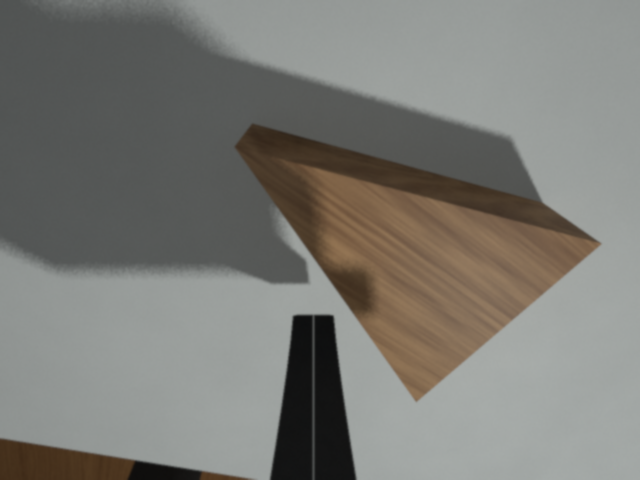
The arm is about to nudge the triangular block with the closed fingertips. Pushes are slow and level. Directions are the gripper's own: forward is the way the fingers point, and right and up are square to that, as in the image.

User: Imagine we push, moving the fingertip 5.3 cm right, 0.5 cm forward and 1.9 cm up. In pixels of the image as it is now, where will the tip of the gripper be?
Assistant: (472, 272)

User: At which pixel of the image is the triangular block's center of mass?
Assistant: (412, 253)

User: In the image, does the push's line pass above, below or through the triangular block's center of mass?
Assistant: Below it

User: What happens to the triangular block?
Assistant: It slides, and turns counterclockwise by about 45° (seen from above).

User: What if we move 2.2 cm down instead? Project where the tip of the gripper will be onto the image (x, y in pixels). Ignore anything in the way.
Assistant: (313, 356)
